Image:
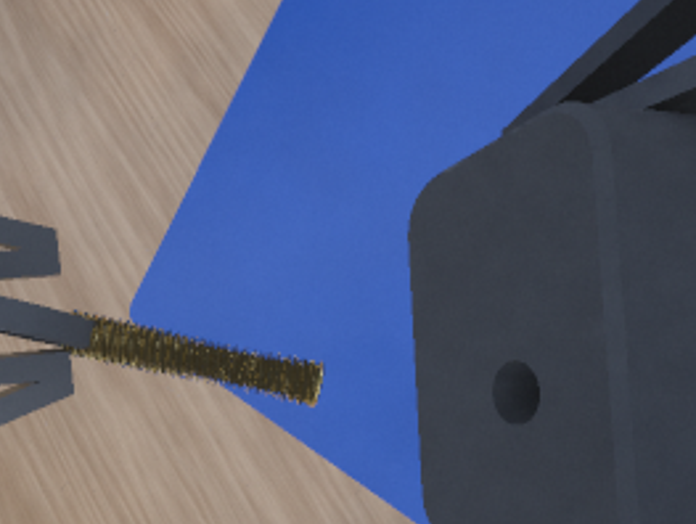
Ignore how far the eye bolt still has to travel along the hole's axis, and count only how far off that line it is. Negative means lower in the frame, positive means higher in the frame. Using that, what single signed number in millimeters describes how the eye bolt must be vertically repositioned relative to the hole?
-1.0 mm
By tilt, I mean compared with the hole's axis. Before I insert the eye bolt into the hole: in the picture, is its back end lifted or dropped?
Lifted
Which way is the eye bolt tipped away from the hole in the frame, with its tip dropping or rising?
dropping
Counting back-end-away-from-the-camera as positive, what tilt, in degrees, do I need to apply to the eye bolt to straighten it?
-18.1 degrees
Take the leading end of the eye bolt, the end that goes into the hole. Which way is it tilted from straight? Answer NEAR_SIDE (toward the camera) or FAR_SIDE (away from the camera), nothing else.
NEAR_SIDE
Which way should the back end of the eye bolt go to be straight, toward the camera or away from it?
Toward the camera, by 18.1°.
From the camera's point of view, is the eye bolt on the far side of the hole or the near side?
The far side
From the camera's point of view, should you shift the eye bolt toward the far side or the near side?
The near side
